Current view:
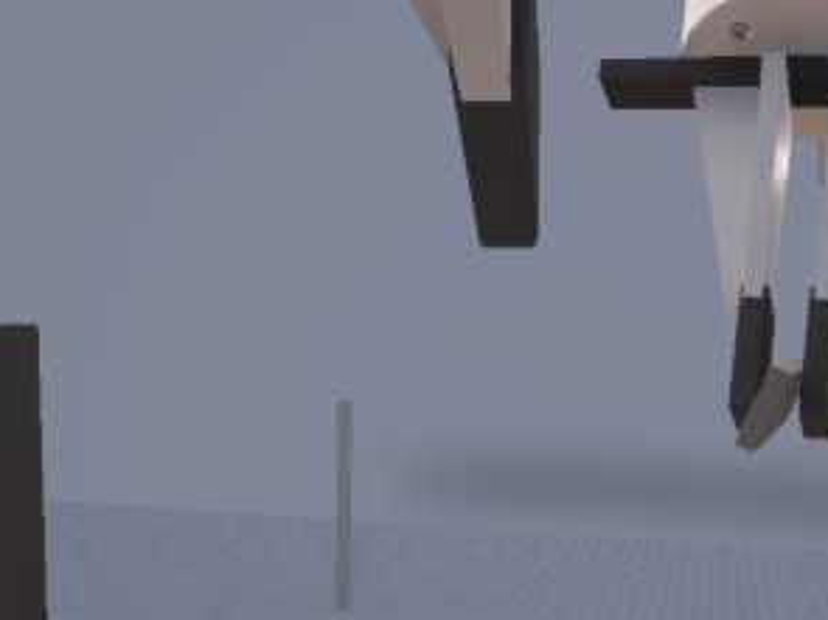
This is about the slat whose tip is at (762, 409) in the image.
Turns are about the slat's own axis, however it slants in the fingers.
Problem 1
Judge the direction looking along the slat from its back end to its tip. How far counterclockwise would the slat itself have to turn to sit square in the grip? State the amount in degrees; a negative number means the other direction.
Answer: -22.2
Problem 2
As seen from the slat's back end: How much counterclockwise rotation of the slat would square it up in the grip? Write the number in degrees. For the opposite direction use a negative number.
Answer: -22.2
